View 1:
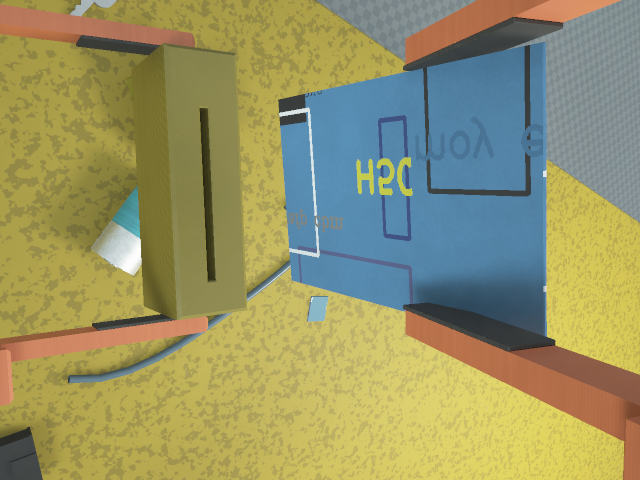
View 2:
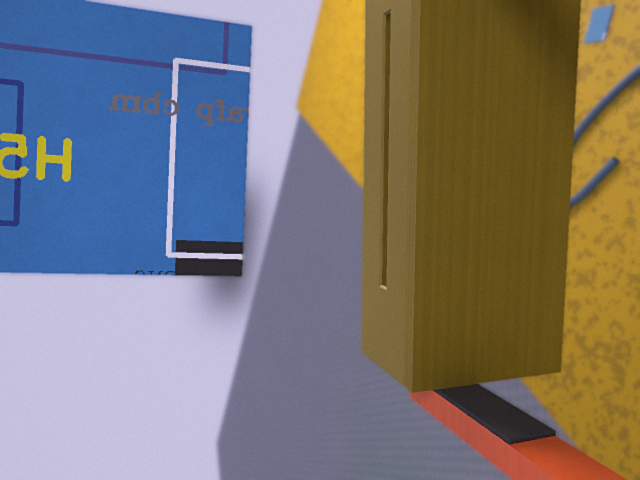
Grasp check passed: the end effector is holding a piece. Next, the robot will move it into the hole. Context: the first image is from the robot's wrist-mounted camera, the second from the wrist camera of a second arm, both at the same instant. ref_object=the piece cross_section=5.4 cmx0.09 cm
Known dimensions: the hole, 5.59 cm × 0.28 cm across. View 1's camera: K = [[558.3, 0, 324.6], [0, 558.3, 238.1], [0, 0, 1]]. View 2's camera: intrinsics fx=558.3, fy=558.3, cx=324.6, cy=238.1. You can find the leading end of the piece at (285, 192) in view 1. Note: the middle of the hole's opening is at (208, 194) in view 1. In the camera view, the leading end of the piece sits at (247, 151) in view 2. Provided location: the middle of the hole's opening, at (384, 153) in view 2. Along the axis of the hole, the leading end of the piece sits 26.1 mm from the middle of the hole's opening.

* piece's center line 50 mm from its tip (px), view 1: (402, 196)
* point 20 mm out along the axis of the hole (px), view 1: (234, 191)
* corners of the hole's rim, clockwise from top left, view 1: (200, 107), (208, 108), (216, 280), (208, 281)
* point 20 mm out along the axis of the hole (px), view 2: (291, 152)
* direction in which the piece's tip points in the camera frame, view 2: [0.95, 0.04, 0.30]
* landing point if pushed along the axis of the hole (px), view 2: (359, 153)
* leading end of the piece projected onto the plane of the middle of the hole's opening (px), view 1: (247, 195)

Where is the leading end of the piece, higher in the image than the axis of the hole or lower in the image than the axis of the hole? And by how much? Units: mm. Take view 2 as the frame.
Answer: 0.0 mm

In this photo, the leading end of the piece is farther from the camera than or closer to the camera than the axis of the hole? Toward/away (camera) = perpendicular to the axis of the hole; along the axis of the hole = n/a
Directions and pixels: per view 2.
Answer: farther

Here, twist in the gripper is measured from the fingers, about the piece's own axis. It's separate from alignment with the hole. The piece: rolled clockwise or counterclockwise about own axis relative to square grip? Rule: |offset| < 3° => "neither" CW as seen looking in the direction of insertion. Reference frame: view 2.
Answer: counterclockwise

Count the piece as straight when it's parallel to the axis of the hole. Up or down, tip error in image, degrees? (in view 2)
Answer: Down 4°

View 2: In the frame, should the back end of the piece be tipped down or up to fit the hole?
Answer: down

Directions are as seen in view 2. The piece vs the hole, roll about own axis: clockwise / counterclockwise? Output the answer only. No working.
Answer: counterclockwise

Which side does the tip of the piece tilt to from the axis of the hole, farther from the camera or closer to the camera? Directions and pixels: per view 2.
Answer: closer

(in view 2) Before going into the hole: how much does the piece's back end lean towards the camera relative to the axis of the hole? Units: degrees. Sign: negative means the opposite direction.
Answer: -2
